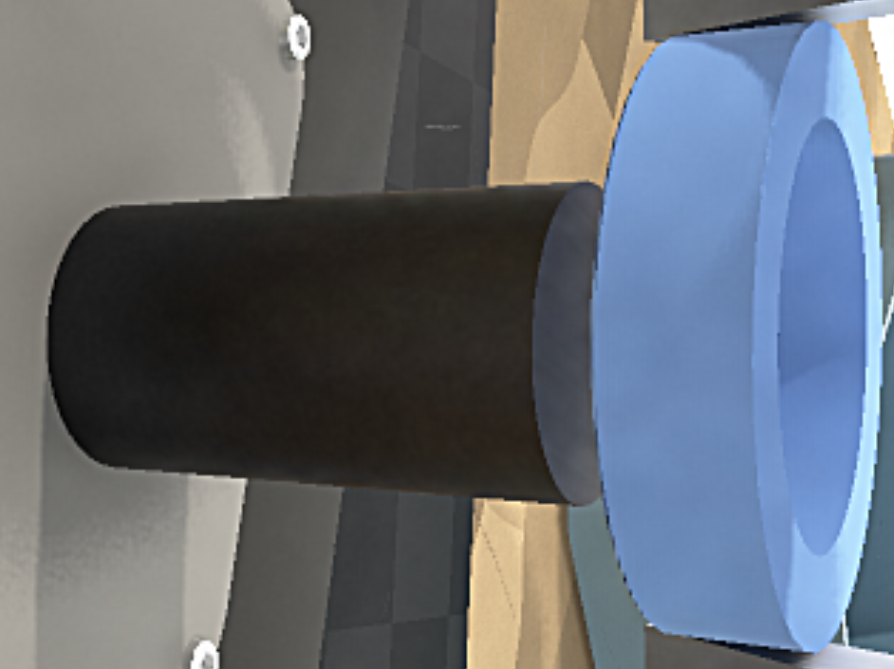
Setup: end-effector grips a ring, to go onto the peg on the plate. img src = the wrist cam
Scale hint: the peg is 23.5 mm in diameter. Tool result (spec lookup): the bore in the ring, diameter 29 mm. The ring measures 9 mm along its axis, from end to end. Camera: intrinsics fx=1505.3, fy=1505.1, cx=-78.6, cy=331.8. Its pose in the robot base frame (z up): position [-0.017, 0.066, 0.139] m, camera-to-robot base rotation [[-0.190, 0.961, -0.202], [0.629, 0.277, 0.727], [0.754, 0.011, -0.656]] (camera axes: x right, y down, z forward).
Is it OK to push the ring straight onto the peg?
Yes. It's lined up and straight, so push it straight on.
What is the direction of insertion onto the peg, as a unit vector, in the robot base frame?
[0.00, 0.00, -1.00]
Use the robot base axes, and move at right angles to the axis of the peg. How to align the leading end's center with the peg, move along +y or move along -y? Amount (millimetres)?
0.8 mm -y
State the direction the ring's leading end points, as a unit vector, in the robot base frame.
[0.00, 0.00, -1.00]
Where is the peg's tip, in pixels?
(588, 343)
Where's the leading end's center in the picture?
(683, 335)
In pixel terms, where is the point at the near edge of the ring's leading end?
(589, 333)
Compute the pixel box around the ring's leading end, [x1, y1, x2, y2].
[589, 36, 754, 633]
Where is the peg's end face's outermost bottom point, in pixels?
(586, 505)
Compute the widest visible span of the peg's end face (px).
325
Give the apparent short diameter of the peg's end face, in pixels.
105
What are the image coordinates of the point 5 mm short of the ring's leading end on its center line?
(764, 336)
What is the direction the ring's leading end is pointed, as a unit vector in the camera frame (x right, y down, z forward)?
[-0.75, -0.01, 0.66]
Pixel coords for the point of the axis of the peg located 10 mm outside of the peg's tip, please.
(742, 346)
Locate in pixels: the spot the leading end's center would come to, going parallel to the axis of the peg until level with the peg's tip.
(593, 334)
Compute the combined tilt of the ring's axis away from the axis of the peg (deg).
0
